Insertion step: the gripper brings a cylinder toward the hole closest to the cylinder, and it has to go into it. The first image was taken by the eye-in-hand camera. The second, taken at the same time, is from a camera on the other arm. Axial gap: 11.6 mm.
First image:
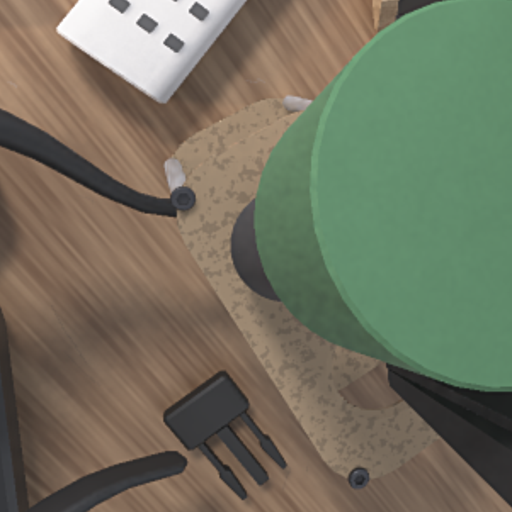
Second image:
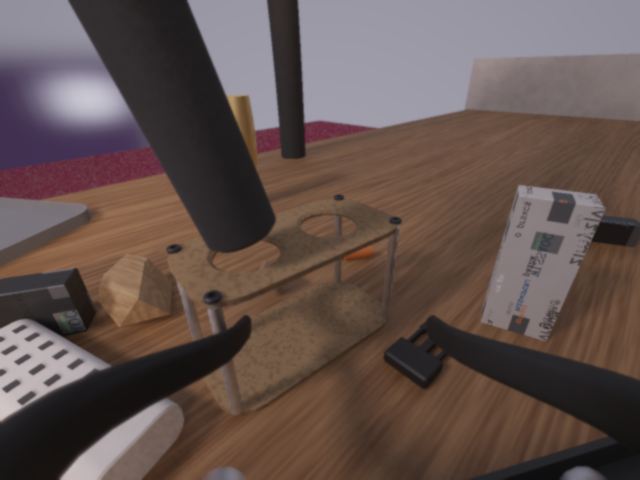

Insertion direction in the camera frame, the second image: [0.01, 0.88, 0.48]
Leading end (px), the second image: (243, 234)
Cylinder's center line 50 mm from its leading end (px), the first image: (333, 232)
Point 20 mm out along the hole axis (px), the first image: (321, 248)
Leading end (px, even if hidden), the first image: (288, 244)
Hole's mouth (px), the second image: (246, 251)
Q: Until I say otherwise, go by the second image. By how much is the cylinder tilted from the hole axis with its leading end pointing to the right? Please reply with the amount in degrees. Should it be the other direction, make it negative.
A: +16
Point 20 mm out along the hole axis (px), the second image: (240, 208)
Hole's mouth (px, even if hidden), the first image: (305, 231)
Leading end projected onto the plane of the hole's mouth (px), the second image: (247, 259)
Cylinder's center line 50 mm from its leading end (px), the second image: (180, 103)
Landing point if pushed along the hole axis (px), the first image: (280, 234)
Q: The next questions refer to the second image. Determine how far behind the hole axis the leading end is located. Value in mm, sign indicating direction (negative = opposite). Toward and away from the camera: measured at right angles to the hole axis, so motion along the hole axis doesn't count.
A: -7
